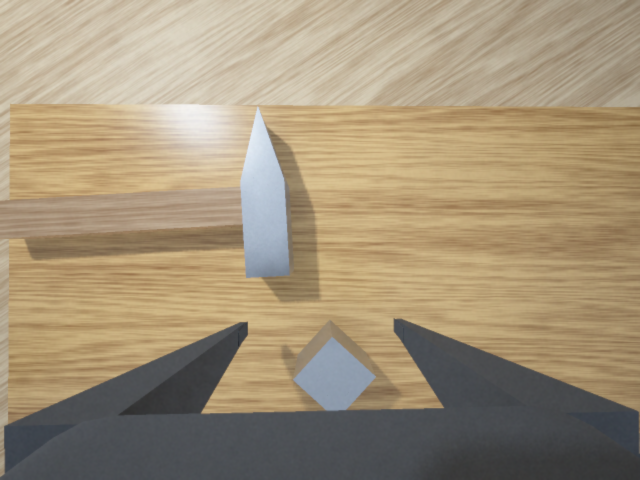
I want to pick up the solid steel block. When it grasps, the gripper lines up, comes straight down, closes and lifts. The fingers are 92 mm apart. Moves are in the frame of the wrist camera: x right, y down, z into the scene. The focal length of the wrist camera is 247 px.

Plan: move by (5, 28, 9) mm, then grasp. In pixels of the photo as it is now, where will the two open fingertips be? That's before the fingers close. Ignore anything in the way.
(258, 364) and (396, 361)

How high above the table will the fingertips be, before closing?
22 mm

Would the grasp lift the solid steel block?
Yes
